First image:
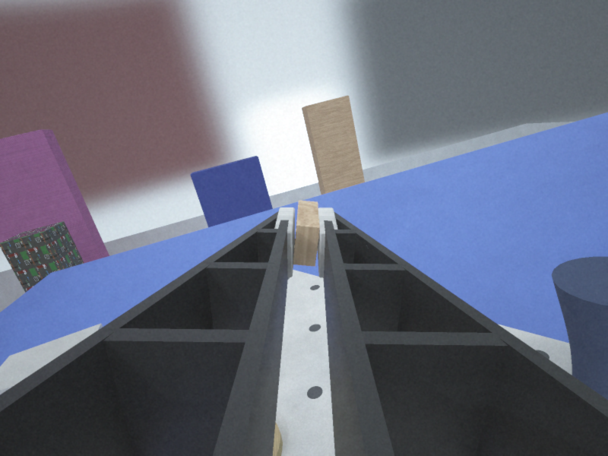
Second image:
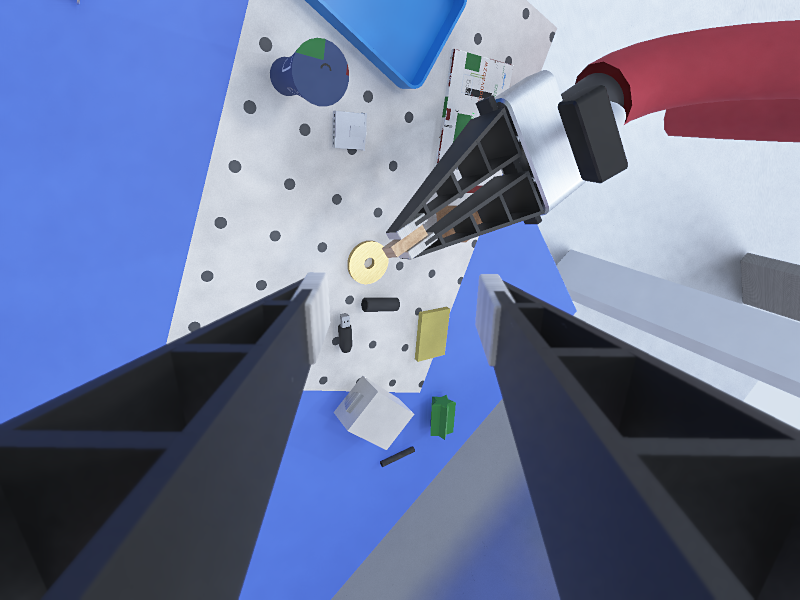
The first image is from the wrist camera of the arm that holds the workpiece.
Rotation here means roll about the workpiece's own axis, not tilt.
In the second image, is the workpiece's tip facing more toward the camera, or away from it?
toward

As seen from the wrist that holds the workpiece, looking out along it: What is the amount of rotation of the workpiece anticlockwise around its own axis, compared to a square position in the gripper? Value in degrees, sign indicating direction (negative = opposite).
-5

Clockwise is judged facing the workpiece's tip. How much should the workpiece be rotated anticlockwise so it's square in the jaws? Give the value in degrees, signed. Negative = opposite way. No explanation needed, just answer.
-5
